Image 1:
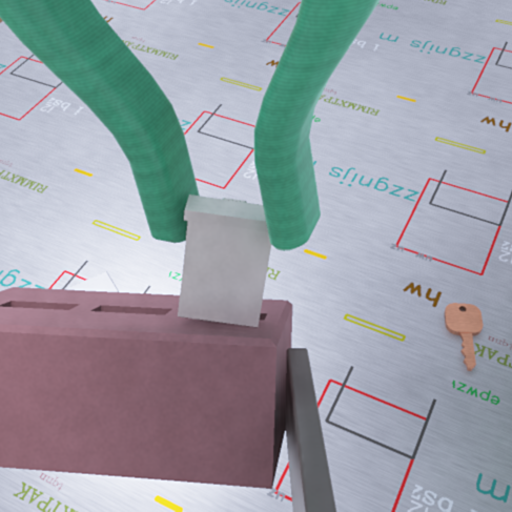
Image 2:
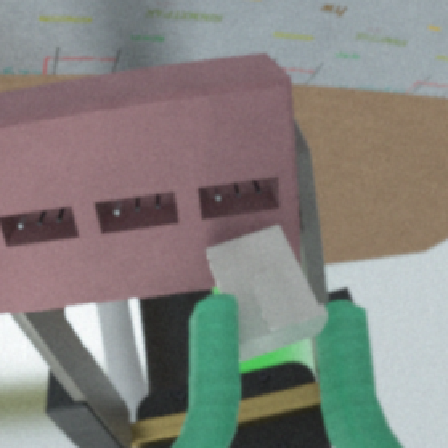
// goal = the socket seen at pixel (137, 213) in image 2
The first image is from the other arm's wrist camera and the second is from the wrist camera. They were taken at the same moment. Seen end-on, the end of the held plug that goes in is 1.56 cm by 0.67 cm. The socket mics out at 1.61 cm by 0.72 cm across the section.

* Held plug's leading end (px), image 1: (218, 313)
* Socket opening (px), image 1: (131, 310)
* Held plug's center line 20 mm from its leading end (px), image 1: (231, 222)
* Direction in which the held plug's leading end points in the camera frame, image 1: [-0.13, 0.89, 0.43]
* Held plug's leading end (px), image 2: (243, 245)
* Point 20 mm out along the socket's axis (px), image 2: (133, 267)
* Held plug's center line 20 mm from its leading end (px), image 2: (278, 325)
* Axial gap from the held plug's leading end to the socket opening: 2.0 mm
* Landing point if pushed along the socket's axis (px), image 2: (242, 240)
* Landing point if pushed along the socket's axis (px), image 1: (218, 324)
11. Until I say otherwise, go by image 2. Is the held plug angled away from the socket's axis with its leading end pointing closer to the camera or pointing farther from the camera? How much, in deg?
Closer, 20.2°
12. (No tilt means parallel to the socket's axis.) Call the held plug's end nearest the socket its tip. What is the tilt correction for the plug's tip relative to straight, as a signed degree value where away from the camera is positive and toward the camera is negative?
+20.2°
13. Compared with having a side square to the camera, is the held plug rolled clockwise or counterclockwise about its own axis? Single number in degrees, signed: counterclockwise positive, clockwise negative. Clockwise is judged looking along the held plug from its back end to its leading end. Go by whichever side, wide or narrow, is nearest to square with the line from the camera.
-7.6
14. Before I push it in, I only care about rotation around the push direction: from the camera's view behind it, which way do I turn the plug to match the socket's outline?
Clockwise
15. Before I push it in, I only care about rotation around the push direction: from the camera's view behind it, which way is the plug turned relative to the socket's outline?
Counterclockwise
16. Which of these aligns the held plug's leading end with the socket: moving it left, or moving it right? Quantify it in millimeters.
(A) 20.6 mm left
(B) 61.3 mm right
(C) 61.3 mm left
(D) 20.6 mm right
A
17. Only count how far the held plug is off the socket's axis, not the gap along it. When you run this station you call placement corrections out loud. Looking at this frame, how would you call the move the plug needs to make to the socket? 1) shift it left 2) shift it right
1
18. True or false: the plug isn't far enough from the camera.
False
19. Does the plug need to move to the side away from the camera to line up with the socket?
No
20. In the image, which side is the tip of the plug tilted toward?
Left
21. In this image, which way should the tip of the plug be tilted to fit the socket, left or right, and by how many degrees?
Right, 9.3 degrees
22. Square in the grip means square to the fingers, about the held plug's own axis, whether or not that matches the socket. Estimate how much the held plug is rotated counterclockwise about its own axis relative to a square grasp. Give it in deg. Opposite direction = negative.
+20.1
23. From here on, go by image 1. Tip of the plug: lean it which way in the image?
Right
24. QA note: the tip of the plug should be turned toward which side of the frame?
Right
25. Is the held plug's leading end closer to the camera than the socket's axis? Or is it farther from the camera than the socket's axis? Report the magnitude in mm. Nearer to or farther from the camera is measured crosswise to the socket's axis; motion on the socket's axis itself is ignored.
Closer, 14.1 mm
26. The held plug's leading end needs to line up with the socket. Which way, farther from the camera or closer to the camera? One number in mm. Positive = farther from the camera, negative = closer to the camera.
+14.1
